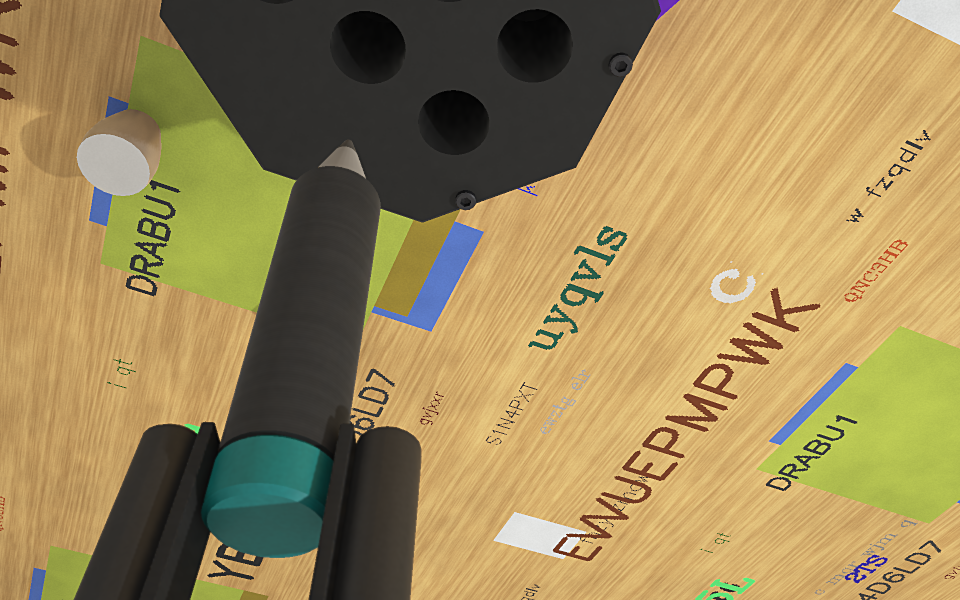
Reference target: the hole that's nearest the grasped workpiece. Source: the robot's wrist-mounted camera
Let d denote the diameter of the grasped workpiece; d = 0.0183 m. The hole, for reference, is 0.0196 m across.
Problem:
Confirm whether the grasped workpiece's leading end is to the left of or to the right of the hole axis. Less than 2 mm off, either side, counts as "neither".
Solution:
neither

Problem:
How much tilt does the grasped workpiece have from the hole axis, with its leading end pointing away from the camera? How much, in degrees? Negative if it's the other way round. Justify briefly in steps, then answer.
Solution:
If it were straight, the grasped workpiece would be seen about 30° from end-on
It's seen about 33° from end-on
Its back end leans 33 - 30 = 3° further from the camera, so its leading end points nearer to the camera
Final answer: -3

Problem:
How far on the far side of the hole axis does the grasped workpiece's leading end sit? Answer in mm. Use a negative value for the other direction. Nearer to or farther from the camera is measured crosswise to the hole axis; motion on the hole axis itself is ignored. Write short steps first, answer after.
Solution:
Leading end at [348, 143], hole at [367, 48]
Gap along the axis ≈ 43.1 mm
Pushed straight in, it lands at [369, 62]
Its miss has a component of 12.8 px further from the camera
Scale that way ≈ 3.61 px/mm
Offset = 12.8 / 3.61 = 3.5 mm
Final answer: 3.5
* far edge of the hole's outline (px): [358, 81]
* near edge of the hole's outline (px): [377, 12]
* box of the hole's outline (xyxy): [329, 11, 405, 83]
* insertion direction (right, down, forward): [0.01, -0.64, 0.77]
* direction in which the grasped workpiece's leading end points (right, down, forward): [0.01, -0.69, 0.73]
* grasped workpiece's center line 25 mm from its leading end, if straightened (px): [332, 204]
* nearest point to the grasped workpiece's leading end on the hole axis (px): [346, 127]
